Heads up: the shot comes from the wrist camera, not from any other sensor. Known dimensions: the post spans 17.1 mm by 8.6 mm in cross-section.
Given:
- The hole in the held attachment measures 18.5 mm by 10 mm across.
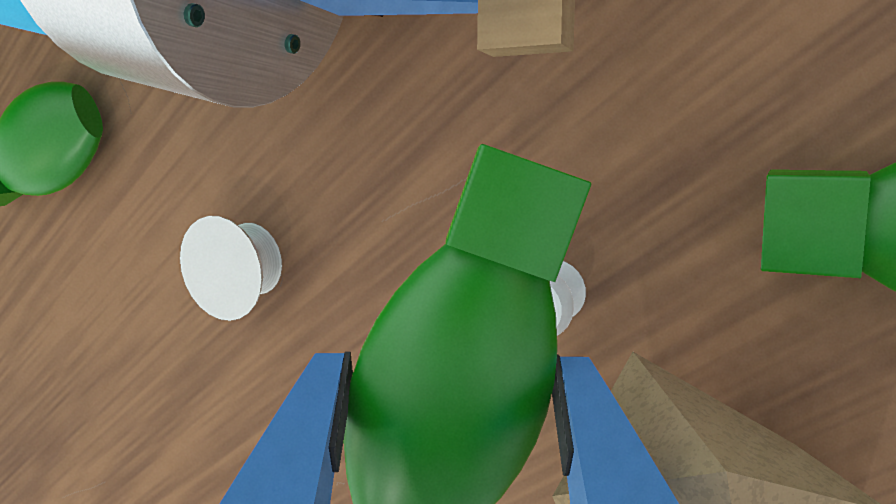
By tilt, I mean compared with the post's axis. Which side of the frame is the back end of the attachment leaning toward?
Left
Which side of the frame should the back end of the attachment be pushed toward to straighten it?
Right
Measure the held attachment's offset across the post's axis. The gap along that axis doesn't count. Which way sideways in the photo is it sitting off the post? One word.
right
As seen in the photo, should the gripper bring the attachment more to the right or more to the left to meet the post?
It should bring it more to the left.
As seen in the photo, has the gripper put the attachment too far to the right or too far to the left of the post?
It has put it too far to the right.
